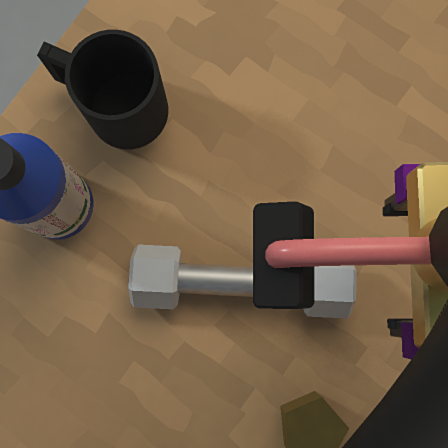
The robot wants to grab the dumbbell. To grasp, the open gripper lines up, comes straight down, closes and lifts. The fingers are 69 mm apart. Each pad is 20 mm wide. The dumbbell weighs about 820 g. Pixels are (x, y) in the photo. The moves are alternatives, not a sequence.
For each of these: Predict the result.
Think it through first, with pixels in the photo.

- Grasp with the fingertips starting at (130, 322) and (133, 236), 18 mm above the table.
Way in: clear.
The fingers overlap it by 25 mm from their tips.
Width at the pads: 49 mm
Once gripped, the pads press on it head-on.
Weight: about 820 g
Center of mass: (242, 281), 85 mm horizontally from the middle of where it's gripped
That's more twist than the pads can resist.
Answer: It swings in the fingers, since they grip too far from its center of mass.

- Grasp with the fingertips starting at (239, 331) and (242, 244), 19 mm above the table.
Way in: clear.
The fingers overlap it by 15 mm from their tips.
Width at the pads: 23 mm
Once gripped, the pads press on it head-on.
Weight: about 820 g
Center of mass: (242, 281), 1 mm horizontally from the middle of where it's gripped
The pads can hold that.
Answer: It's held firmly, and lifts cleanly.
